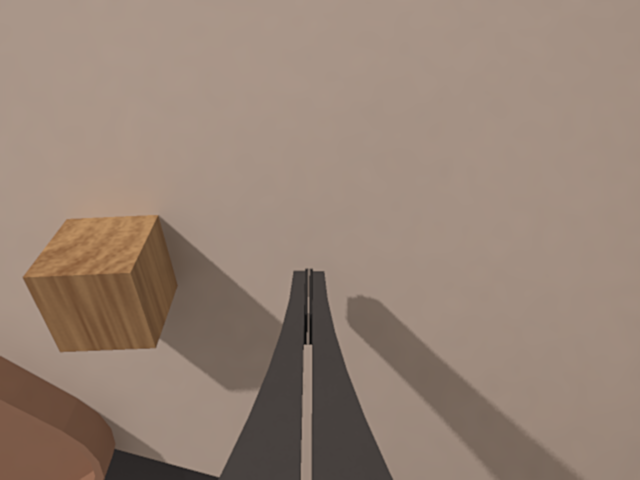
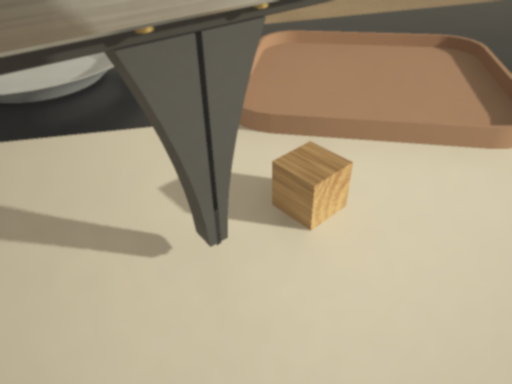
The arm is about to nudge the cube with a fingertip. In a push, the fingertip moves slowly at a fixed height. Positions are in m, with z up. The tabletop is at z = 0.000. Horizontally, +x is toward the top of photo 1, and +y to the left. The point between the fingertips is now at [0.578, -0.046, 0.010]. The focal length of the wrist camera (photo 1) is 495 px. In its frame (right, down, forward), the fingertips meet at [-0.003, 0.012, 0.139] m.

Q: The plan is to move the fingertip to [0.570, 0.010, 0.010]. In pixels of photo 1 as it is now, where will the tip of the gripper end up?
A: [115, 304]

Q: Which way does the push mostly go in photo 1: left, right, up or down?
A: left

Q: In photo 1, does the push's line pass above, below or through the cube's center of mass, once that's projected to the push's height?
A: Below it

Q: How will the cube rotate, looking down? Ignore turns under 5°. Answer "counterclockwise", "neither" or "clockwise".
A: clockwise

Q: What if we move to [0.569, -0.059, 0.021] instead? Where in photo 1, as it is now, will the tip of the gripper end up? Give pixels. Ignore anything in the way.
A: [358, 333]
